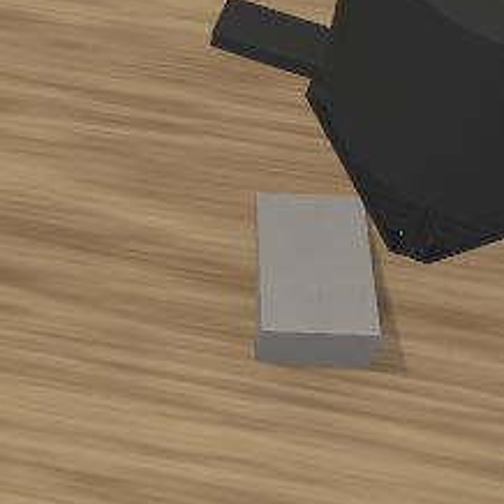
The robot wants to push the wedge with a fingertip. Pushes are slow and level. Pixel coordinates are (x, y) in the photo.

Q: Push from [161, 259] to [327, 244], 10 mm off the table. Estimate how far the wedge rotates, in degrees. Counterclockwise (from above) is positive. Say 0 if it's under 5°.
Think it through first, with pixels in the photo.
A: In the photo, it goes mostly right.
The center of mass is at [313, 289].
The push's line passes above the center of mass.
Pushing right, above the center of mass, turns it clockwise.
Answer: -43
